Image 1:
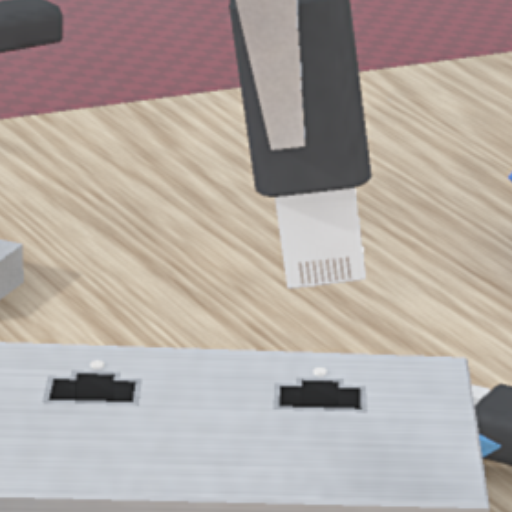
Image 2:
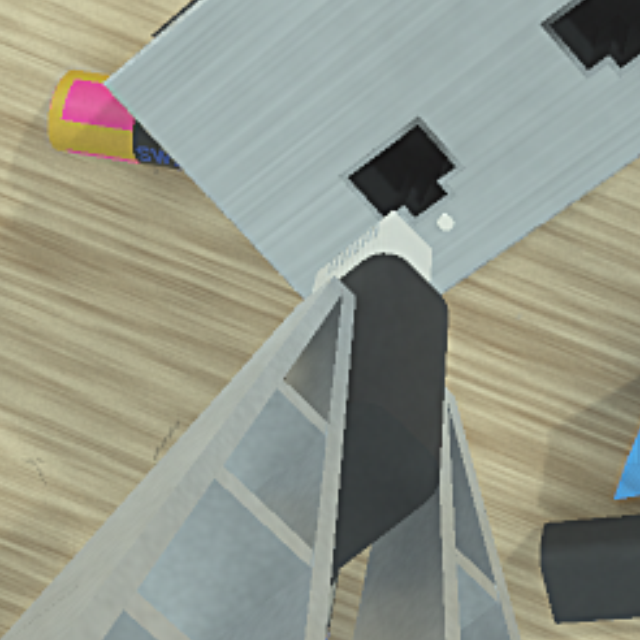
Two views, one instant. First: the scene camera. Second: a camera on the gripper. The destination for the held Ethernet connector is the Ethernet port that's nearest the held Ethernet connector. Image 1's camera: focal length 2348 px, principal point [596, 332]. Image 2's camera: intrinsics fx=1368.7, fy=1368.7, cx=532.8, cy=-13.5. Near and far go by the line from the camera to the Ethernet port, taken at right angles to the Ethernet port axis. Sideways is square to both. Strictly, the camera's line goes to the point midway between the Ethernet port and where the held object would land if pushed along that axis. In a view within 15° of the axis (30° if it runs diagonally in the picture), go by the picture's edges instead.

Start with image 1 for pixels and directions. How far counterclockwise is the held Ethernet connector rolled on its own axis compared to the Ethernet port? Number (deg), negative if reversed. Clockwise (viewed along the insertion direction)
0
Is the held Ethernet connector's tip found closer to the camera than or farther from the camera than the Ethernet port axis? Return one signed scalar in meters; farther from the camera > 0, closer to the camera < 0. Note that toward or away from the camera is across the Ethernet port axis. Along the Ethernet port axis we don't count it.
0.0022
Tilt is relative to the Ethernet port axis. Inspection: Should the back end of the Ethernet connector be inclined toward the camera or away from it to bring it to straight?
The back end should be inclined 3° toward the camera.
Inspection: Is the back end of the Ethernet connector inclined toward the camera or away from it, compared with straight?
The back end is inclined 3° away from the camera.
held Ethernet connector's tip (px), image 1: [326, 277]
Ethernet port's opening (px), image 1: [320, 397]
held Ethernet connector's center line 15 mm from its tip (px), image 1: [314, 181]
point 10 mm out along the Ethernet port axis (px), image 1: [323, 337]
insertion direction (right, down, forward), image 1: [-0.09, 0.91, 0.41]
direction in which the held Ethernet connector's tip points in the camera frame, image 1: [0.08, 0.93, 0.37]
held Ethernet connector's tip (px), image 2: [375, 260]
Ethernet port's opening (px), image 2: [401, 172]
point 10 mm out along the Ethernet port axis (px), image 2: [382, 208]
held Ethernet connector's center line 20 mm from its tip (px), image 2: [359, 351]
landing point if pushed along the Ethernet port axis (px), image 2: [411, 185]
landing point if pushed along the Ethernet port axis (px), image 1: [321, 391]
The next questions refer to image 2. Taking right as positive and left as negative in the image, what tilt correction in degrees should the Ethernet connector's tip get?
7°
